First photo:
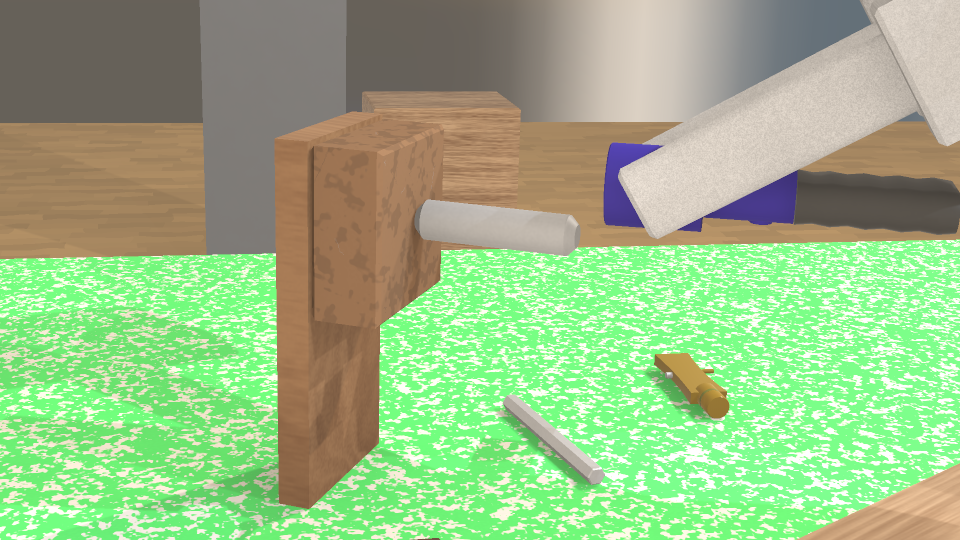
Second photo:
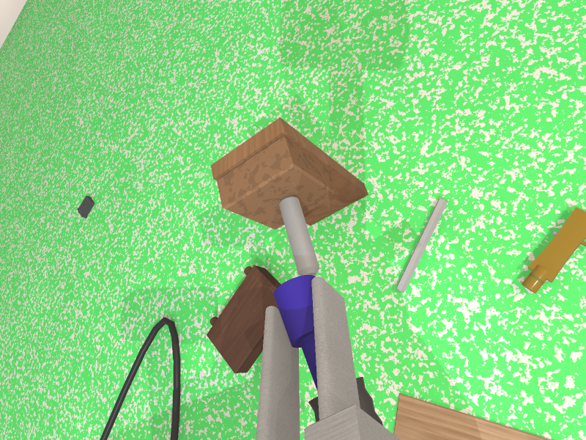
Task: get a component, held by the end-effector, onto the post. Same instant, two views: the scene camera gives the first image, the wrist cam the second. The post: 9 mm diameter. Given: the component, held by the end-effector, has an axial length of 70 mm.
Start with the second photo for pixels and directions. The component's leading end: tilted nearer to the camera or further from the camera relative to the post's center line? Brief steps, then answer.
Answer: If it were straight, the component would be seen about 72° from end-on
It's seen about 68° from end-on
Its rear end leans 72 - 68 = 4° nearer to the camera, so its leading end points further from the camera
=> further
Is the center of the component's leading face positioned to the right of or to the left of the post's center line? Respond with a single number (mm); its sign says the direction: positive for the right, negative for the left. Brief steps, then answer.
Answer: Leading end at [295, 286], post at [310, 275]
Gap along the axis ≈ 6.3 mm
Pushed straight on, it lands at [291, 271]
Its miss has a component of 16.9 px to the left
Scale that way ≈ 2.56 px/mm
Offset = 16.9 / 2.56 = 6.6 mm
=> -6.6
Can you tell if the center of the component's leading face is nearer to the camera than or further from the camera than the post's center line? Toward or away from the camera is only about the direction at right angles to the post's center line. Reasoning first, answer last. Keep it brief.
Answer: The second photo: leading end at [295, 286], post at [310, 275]
The first photo: leading end at [608, 183], post at [577, 236]
Let g be the gap along the axis, d the offset away from the second photo's camera, and s the offset to the right in the second photo
s ≈ -6.6 mm
In the second photo it looks 2.5 mm out along the axis: 0.95 g + 0.32 d + 0.01 s = 2.5
In the first photo it looks -11.8 mm across the axis (down is positive): 0.97 d + 0.23 s = -11.8
Solving: g = 6.3 mm, d = -10.6 mm
=> nearer
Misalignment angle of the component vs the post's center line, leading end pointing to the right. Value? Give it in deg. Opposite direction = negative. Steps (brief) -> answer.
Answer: Leading end at [295, 286]
10 mm back along its center line: [305, 310]
If it were straight, that would be at [302, 312]
The difference has a component of 2.8 px to the right
At about 2.77 px/mm, that's 2.8 / 2.77 = 1.0 mm
Its rear end leans asin(1.0 / 10) = 6° that way, so its leading end points to the left
=> -6
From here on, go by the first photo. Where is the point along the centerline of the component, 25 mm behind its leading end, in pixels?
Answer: [728, 191]
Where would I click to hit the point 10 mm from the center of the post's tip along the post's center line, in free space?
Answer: [622, 241]
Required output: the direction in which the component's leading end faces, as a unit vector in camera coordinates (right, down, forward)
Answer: [-0.98, -0.08, 0.19]
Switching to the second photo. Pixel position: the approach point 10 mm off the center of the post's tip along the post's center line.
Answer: [316, 298]
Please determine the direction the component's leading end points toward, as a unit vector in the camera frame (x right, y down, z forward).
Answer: [-0.34, -0.80, 0.50]
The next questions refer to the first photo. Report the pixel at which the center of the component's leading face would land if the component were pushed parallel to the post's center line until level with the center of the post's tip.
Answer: [579, 180]
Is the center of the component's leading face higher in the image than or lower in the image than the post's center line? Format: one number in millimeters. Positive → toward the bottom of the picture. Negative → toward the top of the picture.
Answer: -11.9
